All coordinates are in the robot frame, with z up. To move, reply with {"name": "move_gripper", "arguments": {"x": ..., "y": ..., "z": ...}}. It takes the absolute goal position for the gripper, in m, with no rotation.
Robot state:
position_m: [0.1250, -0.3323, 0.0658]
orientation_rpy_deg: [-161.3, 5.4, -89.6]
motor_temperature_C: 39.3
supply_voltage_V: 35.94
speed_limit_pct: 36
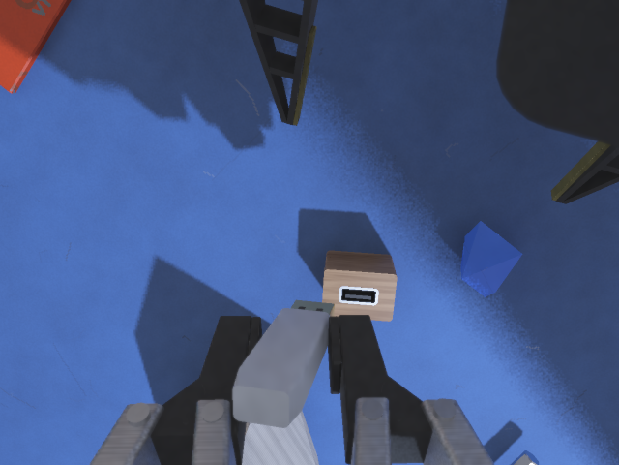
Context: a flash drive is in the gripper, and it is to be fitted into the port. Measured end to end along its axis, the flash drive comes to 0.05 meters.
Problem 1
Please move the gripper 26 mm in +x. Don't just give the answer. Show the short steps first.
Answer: Now at [0.1250, -0.3323, 0.0658]
Move by [0.0260, 0.0000, 0.0000]
x: 0.1250 + 0.0260 = 0.1510
y: -0.3323 + 0.0000 = -0.3323
z: 0.0658 + 0.0000 = 0.0658
Final answer: {"name": "move_gripper", "arguments": {"x": 0.1510, "y": -0.3323, "z": 0.0658}}
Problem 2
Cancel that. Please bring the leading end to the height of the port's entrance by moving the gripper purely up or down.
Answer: {"name": "move_gripper", "arguments": {"x": 0.1250, "y": -0.3323, "z": 0.0363}}
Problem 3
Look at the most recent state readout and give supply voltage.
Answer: 35.94 V
